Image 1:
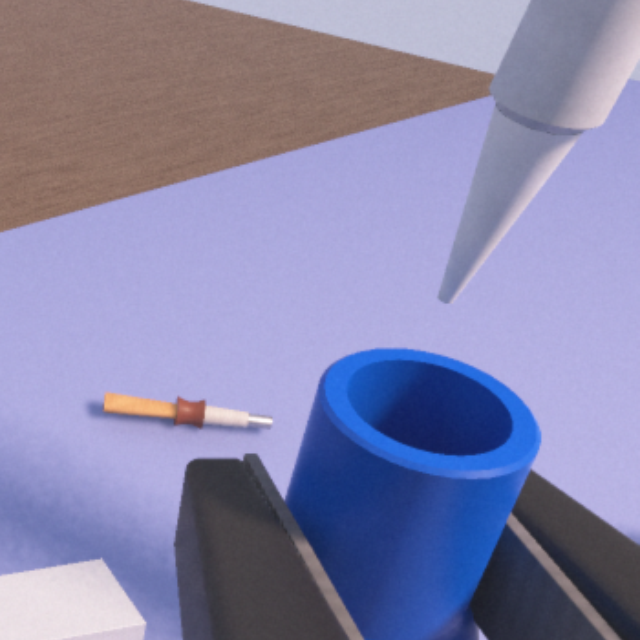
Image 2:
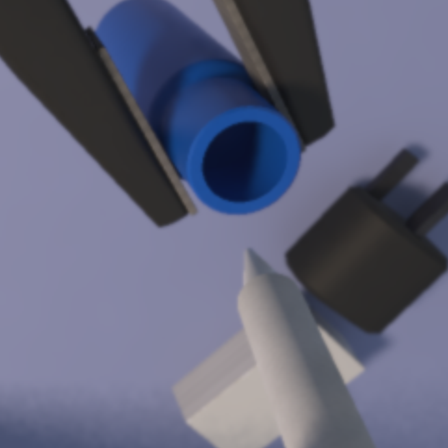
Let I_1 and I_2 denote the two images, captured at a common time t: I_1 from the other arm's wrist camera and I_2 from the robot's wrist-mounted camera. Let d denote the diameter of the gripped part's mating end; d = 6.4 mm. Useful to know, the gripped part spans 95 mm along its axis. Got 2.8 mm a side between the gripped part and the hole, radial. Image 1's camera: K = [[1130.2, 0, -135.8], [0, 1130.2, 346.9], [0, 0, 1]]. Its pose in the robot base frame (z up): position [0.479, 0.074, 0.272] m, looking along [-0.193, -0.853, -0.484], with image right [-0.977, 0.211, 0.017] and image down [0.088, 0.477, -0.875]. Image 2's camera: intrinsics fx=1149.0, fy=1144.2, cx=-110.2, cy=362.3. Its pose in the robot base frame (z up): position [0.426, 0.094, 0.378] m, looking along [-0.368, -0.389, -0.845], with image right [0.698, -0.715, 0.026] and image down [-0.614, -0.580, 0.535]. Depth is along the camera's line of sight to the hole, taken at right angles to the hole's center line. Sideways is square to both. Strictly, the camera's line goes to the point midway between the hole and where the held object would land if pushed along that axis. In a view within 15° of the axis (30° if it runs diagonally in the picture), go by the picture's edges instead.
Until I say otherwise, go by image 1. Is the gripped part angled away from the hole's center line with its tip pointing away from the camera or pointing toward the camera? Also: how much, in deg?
0 degrees

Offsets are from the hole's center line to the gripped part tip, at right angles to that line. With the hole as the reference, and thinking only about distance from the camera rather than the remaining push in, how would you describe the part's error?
Further from the camera than the target
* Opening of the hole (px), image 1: [428, 405]
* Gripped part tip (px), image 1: [445, 299]
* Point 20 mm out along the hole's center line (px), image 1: [513, 172]
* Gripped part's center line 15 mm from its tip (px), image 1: [525, 142]
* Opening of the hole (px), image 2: [244, 162]
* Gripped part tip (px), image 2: [249, 252]
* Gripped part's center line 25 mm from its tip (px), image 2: [277, 322]
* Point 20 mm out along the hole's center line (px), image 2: [284, 207]
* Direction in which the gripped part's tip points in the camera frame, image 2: [0.13, -0.44, 0.89]
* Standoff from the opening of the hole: 2.2 mm
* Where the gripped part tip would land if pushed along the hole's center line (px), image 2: [245, 246]
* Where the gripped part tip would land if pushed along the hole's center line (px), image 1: [437, 321]
